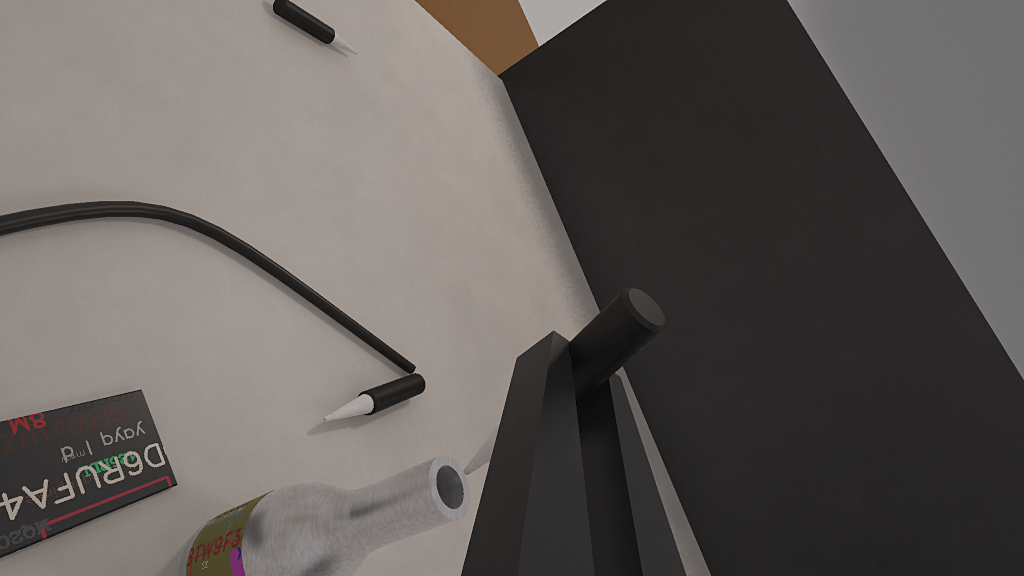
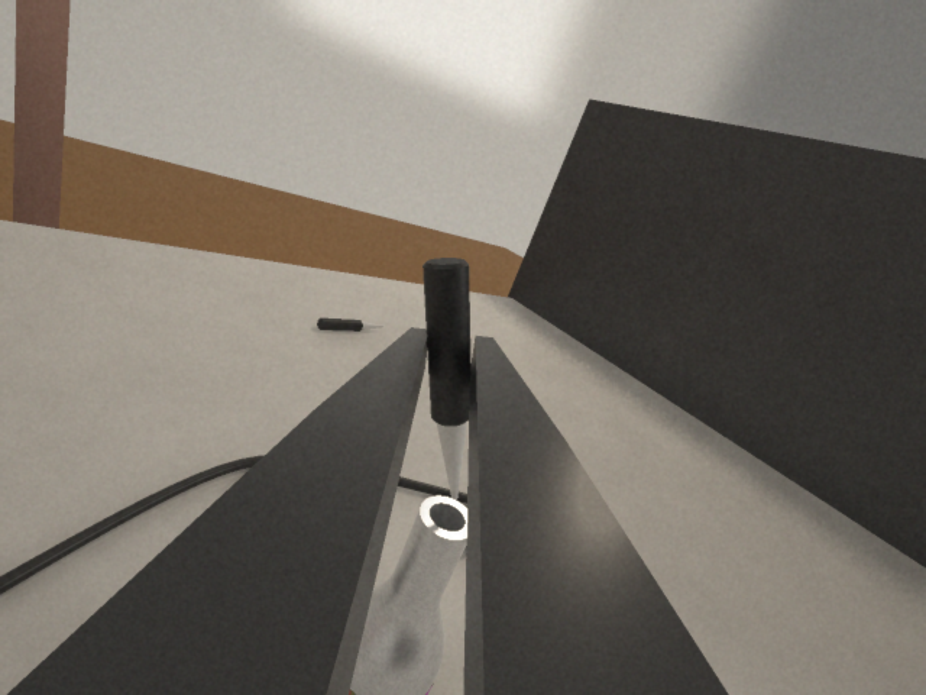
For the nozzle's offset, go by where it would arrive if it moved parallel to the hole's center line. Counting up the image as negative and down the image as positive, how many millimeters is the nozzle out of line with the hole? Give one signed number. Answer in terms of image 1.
-2 mm
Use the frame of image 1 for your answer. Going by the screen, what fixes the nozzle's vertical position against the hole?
Bring it lower
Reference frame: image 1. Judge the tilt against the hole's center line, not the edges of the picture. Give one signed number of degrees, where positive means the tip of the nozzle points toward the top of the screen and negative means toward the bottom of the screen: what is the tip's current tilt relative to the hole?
-14
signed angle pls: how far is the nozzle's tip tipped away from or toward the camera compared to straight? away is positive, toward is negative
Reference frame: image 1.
+17°
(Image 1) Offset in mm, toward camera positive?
-2 mm
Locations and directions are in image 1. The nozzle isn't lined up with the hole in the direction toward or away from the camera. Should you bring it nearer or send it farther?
Nearer
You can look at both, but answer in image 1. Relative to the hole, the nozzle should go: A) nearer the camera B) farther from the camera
A
